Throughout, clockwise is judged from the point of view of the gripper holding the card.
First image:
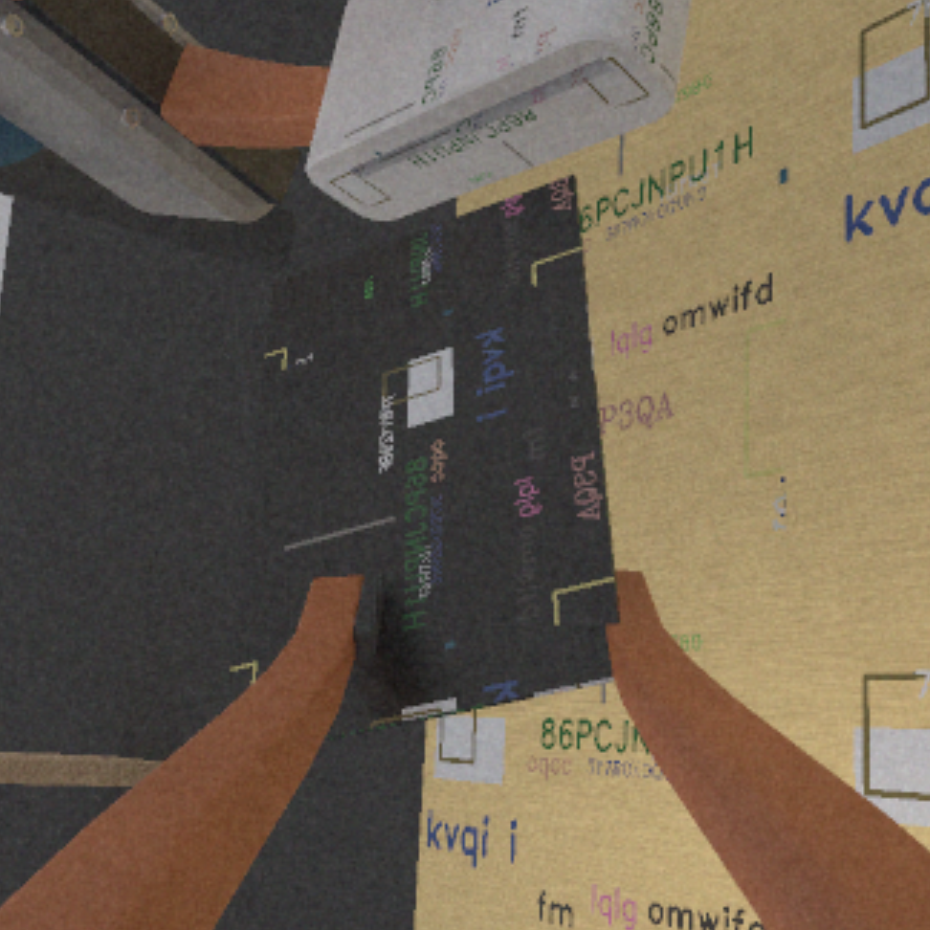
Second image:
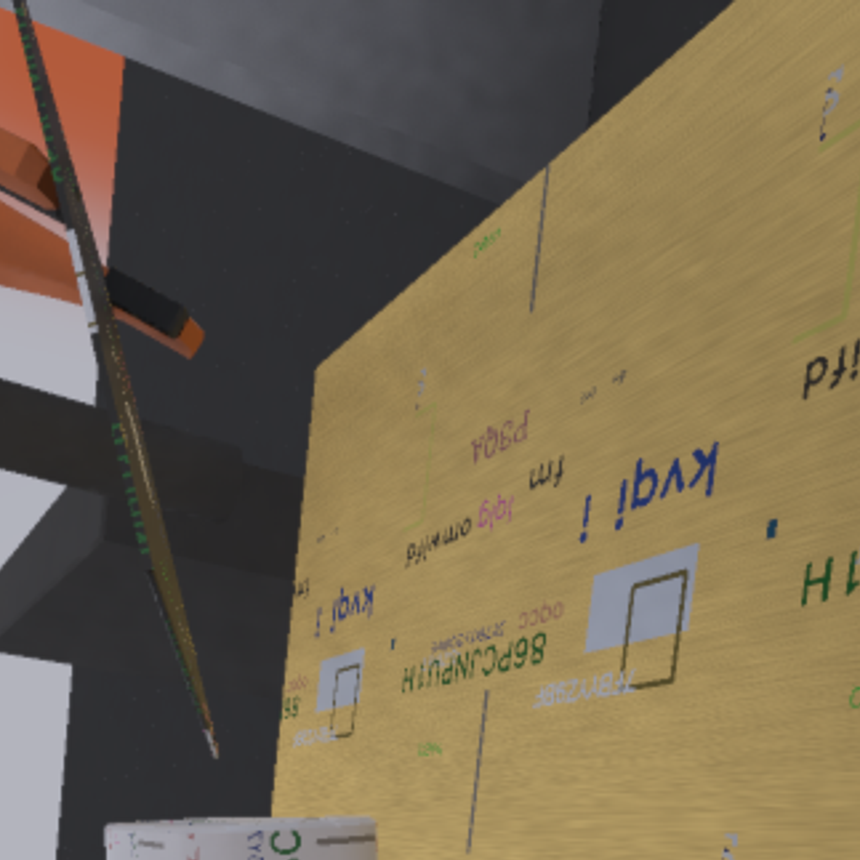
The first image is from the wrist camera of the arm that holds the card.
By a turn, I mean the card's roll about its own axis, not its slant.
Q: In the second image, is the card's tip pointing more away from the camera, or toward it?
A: toward
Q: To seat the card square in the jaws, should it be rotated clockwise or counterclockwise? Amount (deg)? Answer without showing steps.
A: clockwise, 23°
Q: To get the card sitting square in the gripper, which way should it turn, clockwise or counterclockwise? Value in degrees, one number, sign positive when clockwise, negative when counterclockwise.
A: 23
